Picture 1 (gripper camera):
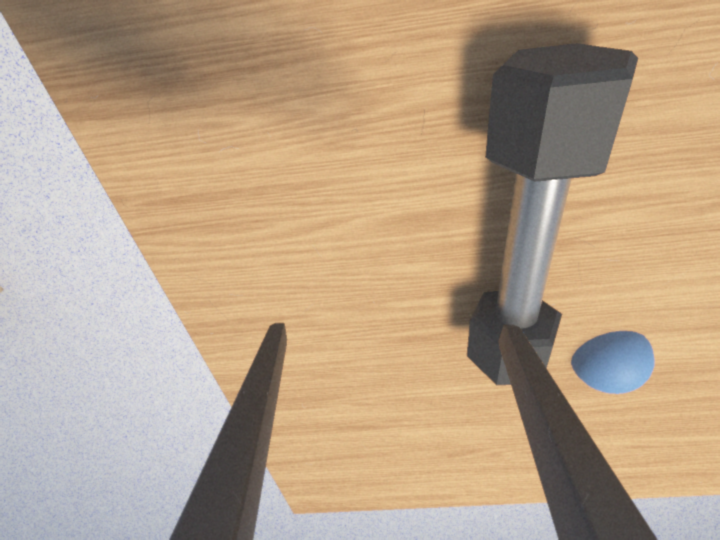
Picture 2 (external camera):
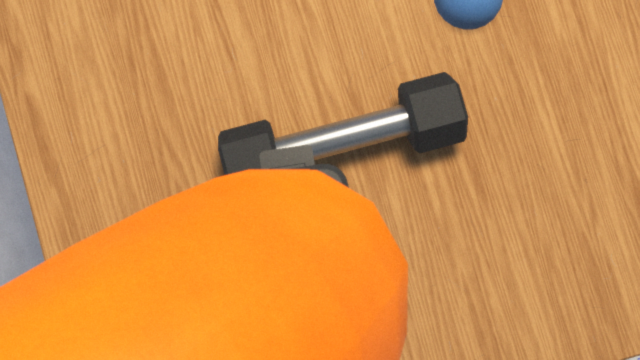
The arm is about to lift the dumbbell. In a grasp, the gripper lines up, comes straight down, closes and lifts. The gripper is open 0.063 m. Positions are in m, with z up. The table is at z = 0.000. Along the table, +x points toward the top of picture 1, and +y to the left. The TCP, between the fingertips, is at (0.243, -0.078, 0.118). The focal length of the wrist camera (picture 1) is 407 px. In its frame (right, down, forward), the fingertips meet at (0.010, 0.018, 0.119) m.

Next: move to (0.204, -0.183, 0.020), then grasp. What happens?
A finger hits the dumbbell on the way in.

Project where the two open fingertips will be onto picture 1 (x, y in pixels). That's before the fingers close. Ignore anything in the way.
(514, 245) and (631, 246)
